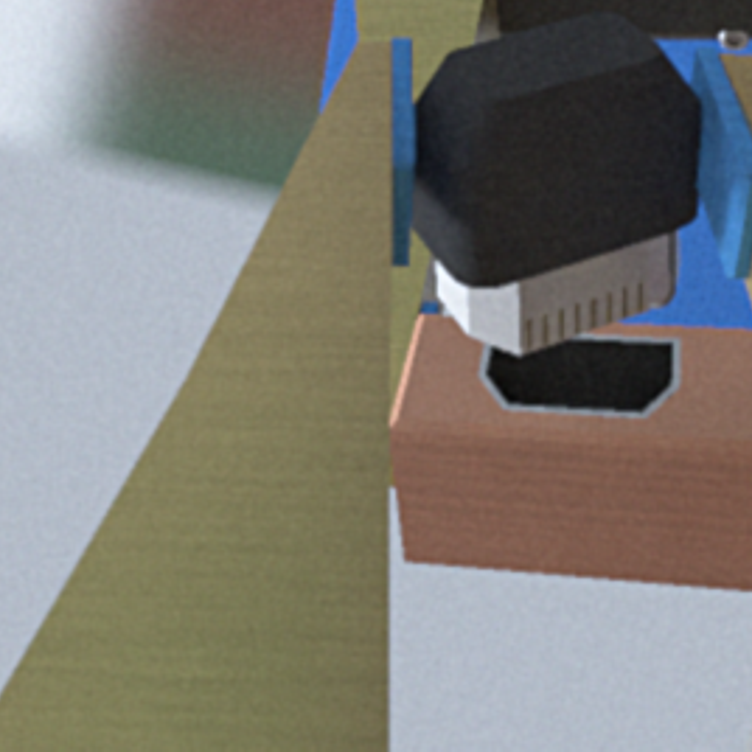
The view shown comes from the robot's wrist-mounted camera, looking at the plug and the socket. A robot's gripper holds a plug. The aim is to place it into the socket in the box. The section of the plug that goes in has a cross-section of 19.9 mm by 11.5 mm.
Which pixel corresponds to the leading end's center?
(555, 300)
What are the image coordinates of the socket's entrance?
(578, 373)
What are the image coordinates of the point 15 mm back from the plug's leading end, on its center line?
(553, 171)
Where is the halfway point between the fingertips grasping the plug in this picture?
(548, 88)
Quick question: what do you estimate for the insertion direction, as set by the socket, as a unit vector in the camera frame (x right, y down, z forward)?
[0.10, 0.90, 0.42]
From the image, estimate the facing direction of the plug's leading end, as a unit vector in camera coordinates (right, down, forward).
[0.07, 0.90, 0.44]
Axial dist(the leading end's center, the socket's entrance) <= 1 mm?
No
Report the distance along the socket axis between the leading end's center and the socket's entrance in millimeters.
18 mm
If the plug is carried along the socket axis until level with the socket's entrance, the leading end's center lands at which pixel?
(563, 442)
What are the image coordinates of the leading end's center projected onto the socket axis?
(571, 236)
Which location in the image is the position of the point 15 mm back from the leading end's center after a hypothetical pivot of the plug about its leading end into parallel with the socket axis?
(548, 170)
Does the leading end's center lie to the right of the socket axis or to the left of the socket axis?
Left
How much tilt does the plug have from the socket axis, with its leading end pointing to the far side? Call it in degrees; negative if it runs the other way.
1
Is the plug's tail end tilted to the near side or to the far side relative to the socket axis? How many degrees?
1° to the near side
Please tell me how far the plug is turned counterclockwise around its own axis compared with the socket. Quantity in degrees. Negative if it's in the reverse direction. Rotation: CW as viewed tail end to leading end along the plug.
34
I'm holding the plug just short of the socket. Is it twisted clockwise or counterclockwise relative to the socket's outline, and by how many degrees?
Counterclockwise, 34 degrees.
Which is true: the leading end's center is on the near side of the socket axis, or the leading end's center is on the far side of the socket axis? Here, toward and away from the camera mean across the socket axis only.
Near side
